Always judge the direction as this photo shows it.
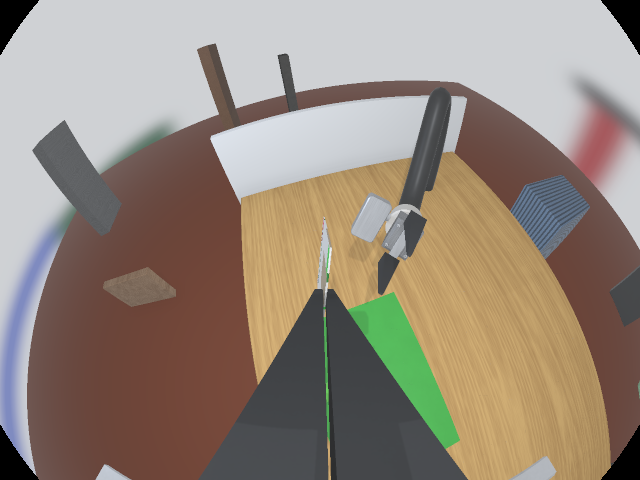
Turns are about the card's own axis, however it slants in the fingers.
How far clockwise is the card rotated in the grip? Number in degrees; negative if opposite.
5
